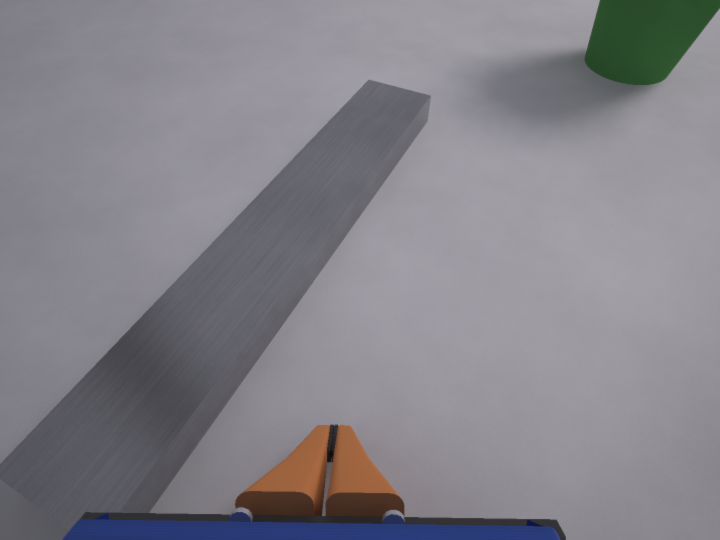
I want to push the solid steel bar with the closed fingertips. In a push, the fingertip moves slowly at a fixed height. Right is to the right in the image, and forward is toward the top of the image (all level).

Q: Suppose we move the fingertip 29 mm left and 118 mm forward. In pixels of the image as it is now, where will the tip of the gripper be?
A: (286, 198)

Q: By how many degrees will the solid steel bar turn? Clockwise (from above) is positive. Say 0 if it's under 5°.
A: 0
